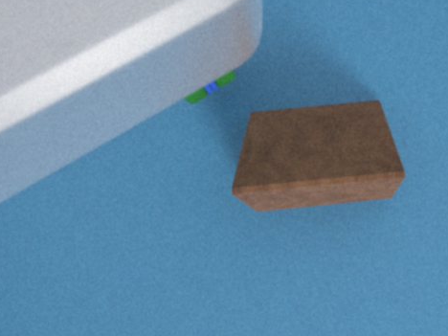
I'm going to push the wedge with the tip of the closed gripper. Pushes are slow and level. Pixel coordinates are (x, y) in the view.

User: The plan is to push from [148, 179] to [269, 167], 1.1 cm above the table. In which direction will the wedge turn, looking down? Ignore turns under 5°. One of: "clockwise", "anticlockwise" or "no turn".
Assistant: no turn
